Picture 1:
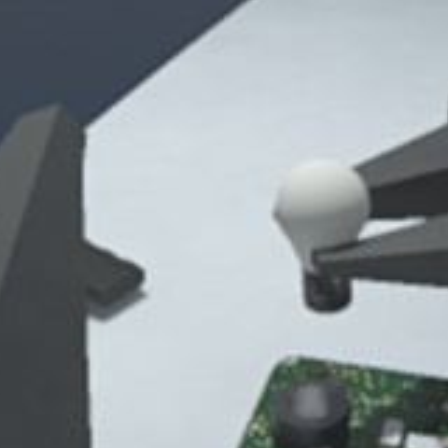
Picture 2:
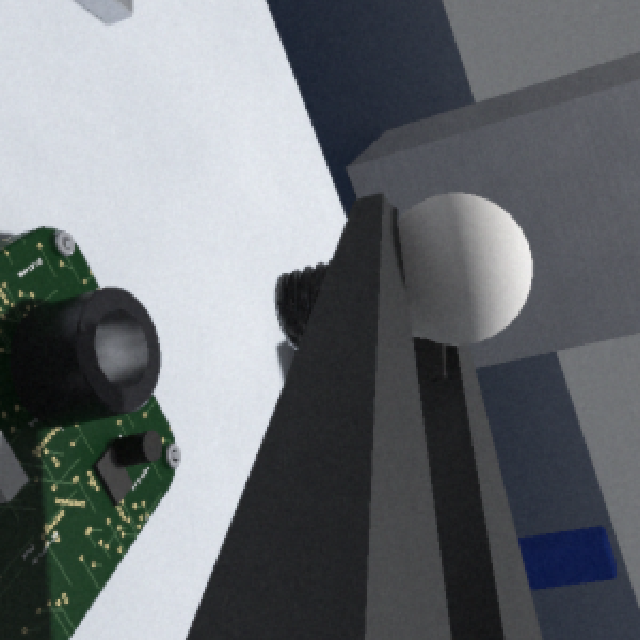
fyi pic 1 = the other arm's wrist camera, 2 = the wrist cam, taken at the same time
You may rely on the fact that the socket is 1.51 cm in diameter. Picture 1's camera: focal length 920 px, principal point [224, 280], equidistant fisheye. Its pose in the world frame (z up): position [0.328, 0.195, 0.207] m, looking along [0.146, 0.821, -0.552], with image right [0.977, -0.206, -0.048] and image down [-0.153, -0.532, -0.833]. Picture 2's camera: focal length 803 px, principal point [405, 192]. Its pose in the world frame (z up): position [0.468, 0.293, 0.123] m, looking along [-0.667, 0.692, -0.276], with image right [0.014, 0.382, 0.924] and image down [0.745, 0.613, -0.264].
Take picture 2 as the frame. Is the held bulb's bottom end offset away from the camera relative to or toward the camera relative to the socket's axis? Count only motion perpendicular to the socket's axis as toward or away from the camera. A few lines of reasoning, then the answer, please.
Picture 2: leading end at [291, 312], socket at [122, 348]
Picture 1: leading end at [328, 301], socket at [311, 401]
Let g be the gap along the axis, d the offset away from picture 2's camera, and s the offset downward in picture 2
s ≈ 1.2 mm
In picture 2 it looks 27.3 mm out along the axis: 0.8 g + 0.61 d = 27.3
In picture 1 it looks 4.3 mm across the axis (right is positive): -0.81 d + 0.58 s = 4.3
Solving: g = 37.5 mm, d = -4.4 mm
So: toward
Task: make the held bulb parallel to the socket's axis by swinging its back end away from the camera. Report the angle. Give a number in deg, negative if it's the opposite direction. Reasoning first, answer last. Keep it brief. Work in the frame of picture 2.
If it were straight, the held bulb would be seen about 64° from end-on
It's seen about 68° from end-on
Its back end leans 68 - 64 = 4° away from the camera, so its leading end points toward the camera
So: -4
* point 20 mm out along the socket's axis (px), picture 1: [312, 349]
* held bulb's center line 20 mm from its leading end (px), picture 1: [324, 238]
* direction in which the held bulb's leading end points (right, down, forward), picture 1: [0.11, 0.85, 0.52]
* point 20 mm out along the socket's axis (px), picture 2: [213, 325]
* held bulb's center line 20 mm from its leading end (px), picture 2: [401, 282]
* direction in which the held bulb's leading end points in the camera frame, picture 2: [-0.94, 0.27, 0.21]
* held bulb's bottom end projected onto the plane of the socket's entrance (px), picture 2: [108, 358]
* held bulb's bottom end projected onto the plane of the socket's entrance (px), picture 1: [325, 405]
